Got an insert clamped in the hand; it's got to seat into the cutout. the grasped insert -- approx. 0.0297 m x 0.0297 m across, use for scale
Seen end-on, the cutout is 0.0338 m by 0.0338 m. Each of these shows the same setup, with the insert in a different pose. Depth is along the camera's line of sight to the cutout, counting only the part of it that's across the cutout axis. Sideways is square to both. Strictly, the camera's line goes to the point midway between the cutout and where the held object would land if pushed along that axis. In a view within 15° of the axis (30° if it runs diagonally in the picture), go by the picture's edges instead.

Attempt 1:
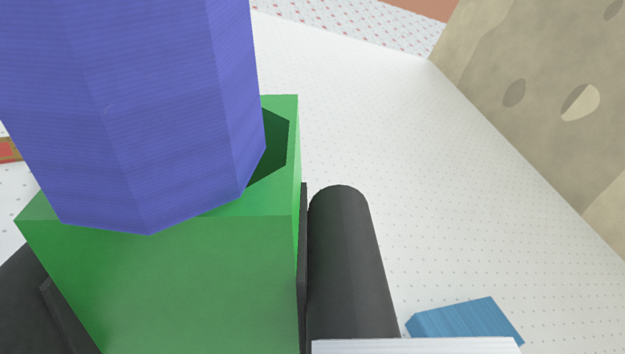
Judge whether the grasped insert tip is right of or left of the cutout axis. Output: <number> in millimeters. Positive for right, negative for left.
-4.3

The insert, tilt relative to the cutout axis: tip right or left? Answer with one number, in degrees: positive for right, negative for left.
0

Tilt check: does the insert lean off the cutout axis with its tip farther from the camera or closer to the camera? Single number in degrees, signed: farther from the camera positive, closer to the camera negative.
1

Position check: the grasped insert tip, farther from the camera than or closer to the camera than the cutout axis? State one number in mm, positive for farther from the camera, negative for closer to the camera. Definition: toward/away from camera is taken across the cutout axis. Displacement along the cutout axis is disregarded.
-4.4

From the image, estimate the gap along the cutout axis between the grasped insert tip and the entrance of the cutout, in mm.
0.4 mm

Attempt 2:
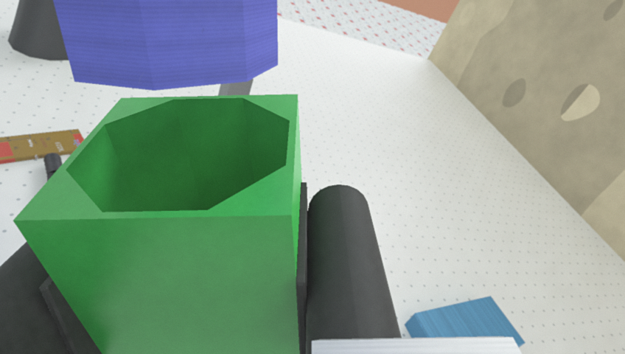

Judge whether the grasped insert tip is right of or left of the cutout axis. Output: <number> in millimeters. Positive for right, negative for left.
1.7

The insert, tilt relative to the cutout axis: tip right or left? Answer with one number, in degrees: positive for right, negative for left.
-6

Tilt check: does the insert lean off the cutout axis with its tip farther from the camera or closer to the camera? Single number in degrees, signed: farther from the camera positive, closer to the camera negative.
-8

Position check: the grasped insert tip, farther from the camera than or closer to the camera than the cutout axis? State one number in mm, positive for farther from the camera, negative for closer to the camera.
5.7

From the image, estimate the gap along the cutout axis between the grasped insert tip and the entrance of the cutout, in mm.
11.2 mm

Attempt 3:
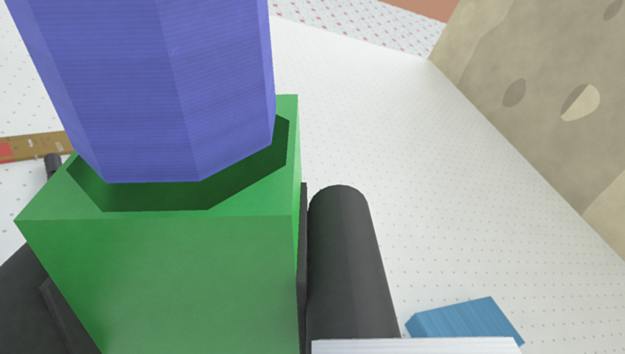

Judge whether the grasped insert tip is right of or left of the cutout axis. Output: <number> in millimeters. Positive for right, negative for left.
0.0

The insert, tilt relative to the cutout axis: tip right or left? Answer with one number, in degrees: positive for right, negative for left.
0

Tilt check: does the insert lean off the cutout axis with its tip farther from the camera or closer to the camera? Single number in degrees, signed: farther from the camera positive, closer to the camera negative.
0

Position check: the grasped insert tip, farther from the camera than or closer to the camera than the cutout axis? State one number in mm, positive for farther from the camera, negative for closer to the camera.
0.0

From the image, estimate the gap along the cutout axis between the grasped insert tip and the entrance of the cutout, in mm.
3.3 mm

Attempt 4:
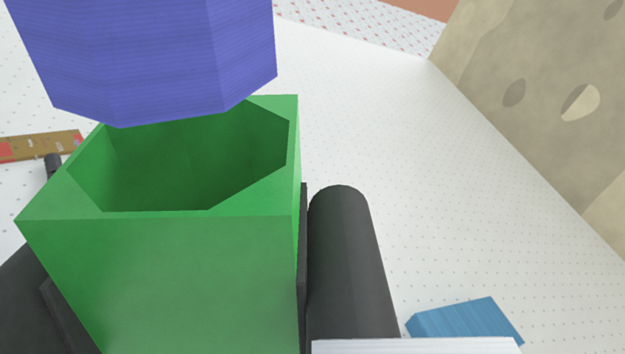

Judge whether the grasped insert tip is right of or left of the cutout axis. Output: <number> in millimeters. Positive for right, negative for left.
0.3

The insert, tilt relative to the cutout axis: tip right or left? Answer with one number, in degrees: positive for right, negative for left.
0

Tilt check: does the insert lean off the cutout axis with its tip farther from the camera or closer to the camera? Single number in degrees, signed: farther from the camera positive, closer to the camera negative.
0

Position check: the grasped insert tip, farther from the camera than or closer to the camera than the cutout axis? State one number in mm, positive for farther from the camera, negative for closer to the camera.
0.3

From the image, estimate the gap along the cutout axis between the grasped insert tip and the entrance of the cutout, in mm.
11.8 mm

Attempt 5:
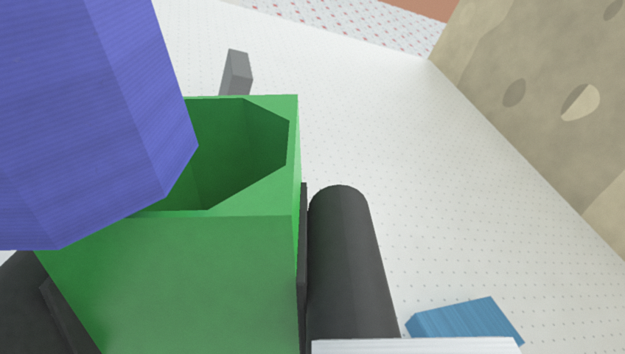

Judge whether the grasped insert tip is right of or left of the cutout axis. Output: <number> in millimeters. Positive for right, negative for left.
-15.1

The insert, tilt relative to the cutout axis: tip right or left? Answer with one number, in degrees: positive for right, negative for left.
4

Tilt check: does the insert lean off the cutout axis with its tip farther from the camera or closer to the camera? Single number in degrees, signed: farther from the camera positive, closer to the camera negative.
-4

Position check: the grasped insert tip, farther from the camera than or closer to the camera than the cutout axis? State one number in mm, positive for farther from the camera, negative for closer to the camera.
-4.4

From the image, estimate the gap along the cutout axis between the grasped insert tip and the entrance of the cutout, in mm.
2.3 mm

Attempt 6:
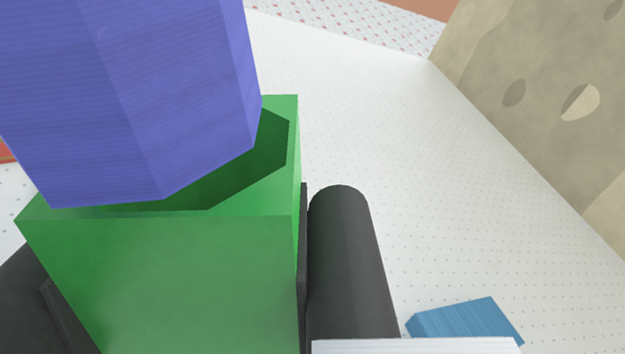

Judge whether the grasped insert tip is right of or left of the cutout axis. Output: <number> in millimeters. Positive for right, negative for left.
-4.5

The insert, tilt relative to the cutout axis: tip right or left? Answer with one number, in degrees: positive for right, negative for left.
4

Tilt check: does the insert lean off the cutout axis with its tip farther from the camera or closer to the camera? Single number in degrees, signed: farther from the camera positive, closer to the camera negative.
-2

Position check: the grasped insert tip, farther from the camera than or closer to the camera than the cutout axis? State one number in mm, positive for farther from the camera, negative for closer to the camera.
-7.9

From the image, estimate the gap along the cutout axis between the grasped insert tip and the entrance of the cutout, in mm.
7.3 mm

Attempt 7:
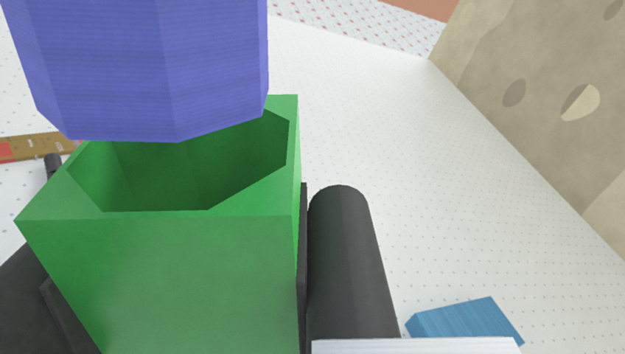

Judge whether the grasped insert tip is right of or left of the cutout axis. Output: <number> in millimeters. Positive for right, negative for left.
-1.5

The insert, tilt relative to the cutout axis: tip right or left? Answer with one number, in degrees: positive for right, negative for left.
-5

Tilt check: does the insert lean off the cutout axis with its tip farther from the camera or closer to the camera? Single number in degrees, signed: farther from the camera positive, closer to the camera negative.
-5

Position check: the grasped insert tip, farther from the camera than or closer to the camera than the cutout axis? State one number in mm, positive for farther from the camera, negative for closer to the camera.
-2.2

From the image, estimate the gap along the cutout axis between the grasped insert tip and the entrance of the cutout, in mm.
9.4 mm

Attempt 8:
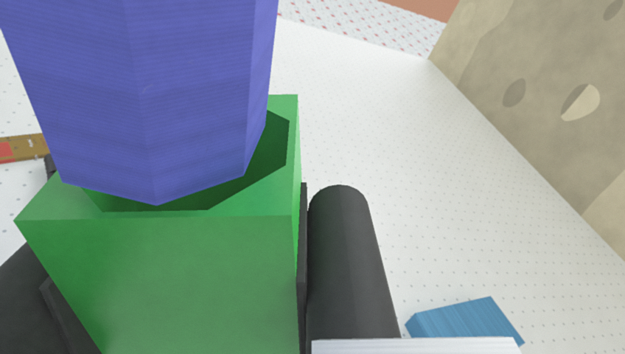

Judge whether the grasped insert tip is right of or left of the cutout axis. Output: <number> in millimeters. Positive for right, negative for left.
-3.1

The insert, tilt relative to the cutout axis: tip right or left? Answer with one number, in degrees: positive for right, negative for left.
-7

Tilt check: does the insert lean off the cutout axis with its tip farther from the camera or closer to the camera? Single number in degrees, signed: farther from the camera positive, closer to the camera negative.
12

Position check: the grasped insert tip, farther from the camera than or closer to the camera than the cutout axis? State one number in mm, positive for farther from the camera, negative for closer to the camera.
-1.6

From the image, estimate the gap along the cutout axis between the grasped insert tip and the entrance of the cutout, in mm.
4.8 mm
